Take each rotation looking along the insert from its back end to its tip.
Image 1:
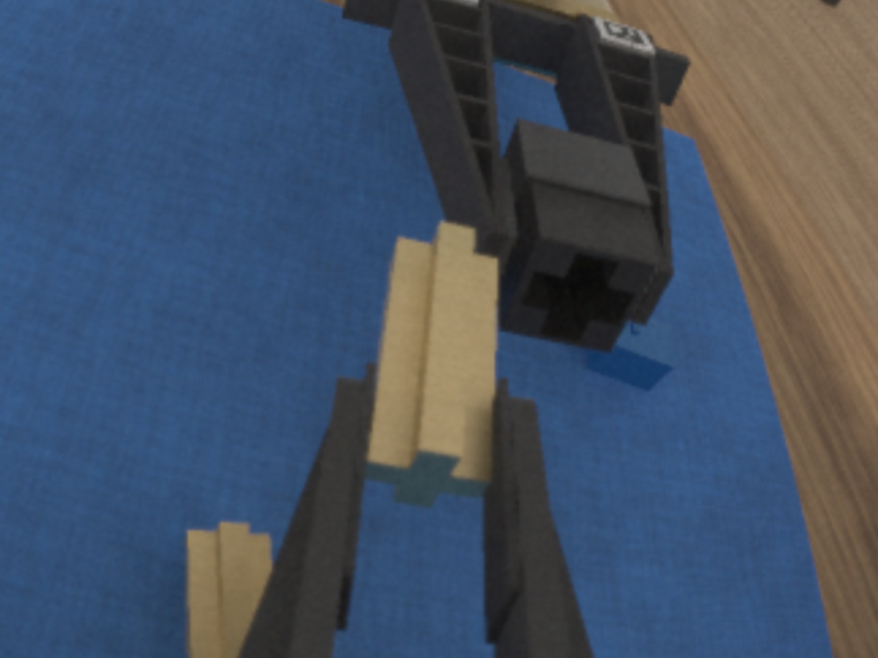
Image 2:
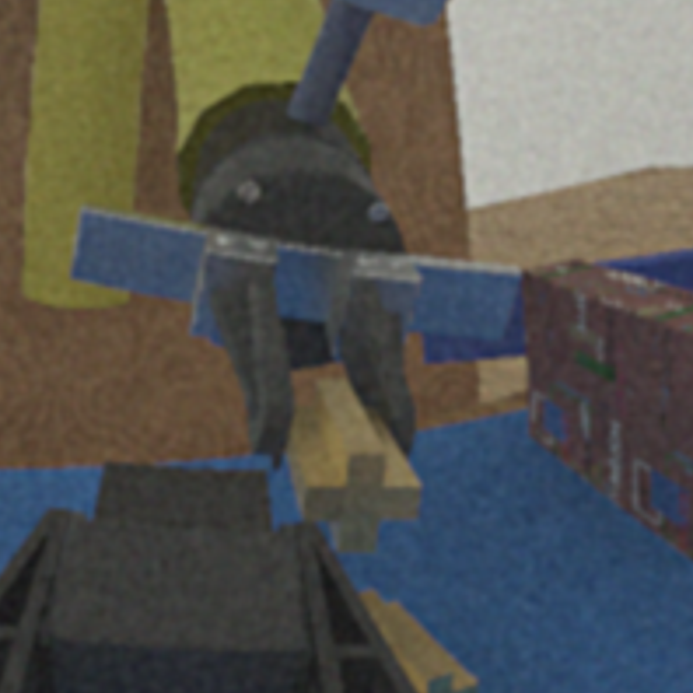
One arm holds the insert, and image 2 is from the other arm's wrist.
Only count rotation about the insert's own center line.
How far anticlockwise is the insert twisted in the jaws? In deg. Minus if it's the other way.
-6

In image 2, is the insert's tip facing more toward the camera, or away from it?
Toward
